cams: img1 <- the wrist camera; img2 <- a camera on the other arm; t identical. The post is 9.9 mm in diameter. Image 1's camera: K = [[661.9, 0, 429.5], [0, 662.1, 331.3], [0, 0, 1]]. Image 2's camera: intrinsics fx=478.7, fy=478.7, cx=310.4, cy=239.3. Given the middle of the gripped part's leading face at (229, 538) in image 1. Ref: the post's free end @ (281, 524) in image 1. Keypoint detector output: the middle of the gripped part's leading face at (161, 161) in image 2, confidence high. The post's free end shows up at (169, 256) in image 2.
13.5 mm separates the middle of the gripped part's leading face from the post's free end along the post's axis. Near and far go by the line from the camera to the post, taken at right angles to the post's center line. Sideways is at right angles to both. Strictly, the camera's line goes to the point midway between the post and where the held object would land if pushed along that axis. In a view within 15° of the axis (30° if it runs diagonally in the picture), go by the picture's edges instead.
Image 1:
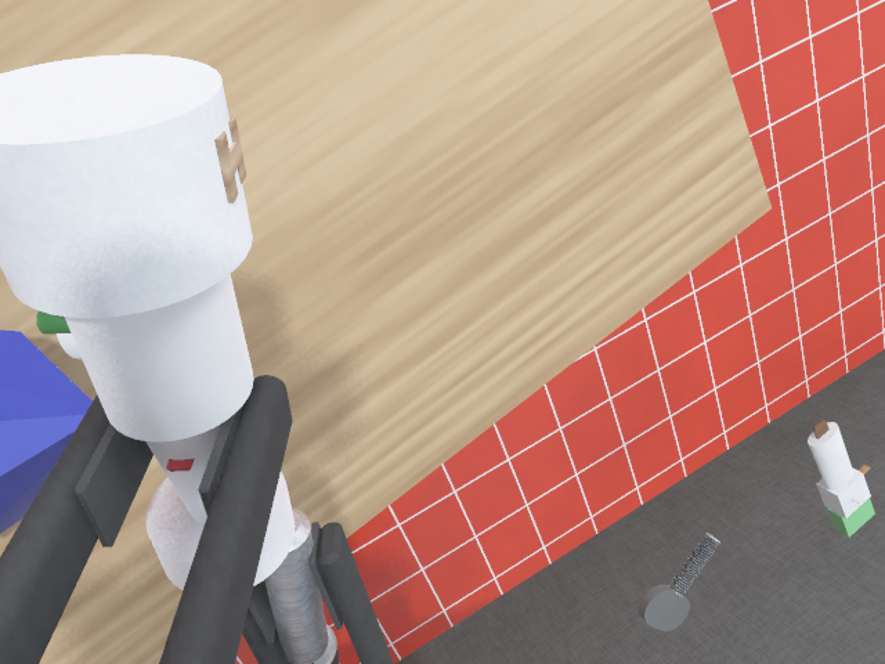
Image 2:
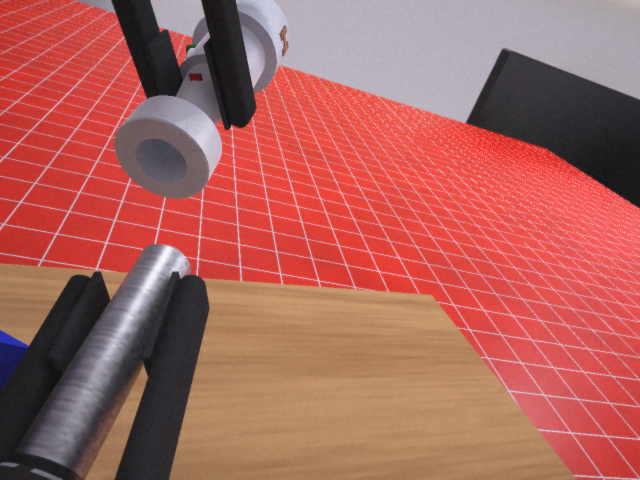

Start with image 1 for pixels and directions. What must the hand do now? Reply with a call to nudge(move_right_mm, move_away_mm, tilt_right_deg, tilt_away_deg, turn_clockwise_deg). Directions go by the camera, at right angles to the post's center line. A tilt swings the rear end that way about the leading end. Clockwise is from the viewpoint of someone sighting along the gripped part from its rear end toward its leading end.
nudge(8.3, 10.4, 1, 1, 0)
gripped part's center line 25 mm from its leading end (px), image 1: (191, 419)
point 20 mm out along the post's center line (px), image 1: (265, 445)
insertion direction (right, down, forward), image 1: [-0.01, 0.80, 0.60]
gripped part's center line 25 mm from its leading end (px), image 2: (203, 100)
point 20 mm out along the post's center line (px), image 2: (206, 193)
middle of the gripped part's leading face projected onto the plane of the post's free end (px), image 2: (129, 204)
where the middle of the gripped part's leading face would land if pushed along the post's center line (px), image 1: (243, 589)
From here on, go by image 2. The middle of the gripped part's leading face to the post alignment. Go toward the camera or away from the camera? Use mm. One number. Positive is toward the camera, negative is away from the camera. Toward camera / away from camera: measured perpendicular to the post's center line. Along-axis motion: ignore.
-7.2
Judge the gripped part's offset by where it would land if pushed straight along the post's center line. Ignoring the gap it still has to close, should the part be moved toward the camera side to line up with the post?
No
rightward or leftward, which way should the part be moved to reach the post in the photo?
rightward
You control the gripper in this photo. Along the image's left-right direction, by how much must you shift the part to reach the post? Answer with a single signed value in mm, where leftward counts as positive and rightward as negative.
-11.1 mm
